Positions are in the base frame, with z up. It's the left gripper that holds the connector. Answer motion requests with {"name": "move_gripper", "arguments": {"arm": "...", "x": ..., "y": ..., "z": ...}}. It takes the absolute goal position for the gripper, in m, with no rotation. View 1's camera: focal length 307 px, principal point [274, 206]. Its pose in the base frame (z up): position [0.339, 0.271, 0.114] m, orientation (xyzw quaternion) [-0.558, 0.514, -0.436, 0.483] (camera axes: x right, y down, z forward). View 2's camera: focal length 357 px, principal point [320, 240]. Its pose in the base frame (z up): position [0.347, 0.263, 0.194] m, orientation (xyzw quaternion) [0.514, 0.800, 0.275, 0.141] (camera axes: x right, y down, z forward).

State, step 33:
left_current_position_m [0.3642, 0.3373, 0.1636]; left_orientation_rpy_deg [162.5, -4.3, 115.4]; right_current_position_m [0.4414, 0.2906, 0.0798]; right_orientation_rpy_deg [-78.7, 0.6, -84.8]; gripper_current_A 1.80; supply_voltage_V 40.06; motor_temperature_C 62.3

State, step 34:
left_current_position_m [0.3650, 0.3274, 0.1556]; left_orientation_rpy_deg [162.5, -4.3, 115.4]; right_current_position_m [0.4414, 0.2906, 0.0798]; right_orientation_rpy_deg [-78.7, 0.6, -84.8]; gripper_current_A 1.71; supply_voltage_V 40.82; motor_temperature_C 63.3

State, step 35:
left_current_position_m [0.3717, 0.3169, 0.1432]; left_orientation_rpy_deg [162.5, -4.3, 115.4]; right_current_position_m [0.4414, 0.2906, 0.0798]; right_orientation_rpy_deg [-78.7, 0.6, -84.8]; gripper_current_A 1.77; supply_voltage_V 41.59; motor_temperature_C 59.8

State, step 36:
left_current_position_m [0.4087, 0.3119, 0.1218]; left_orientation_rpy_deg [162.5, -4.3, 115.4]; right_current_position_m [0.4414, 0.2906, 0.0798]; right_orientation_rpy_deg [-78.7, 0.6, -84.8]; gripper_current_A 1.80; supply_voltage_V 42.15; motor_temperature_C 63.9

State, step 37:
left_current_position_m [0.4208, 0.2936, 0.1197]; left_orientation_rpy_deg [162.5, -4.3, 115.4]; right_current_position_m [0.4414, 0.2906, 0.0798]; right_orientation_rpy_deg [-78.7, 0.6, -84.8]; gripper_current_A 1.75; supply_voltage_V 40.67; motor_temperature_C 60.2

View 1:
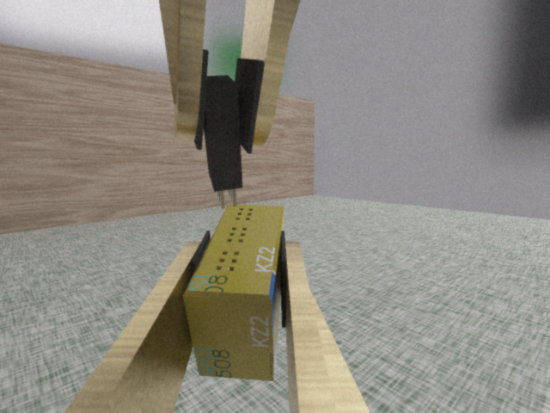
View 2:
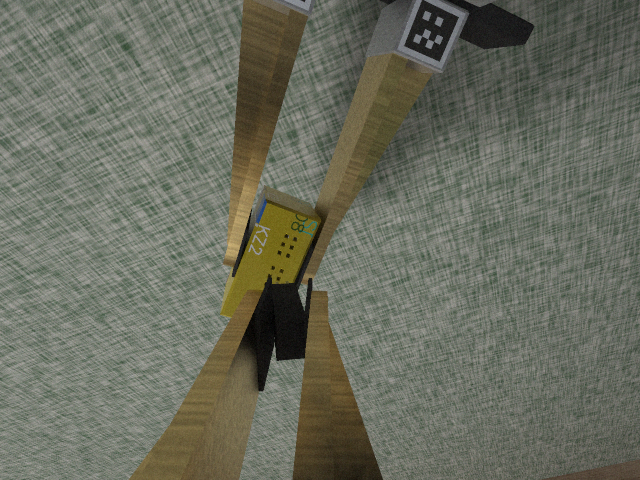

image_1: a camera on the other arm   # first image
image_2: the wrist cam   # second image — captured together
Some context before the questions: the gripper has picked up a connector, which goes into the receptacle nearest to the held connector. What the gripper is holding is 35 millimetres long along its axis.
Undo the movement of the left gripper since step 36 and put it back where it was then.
{"name": "move_gripper", "arguments": {"arm": "left", "x": 0.4087, "y": 0.3119, "z": 0.1218}}
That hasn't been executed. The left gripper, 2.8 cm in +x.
{"name": "move_gripper", "arguments": {"arm": "left", "x": 0.4488, "y": 0.2936, "z": 0.1197}}
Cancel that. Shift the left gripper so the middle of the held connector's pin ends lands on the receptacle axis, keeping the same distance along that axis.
{"name": "move_gripper", "arguments": {"arm": "left", "x": 0.4213, "y": 0.2914, "z": 0.1198}}
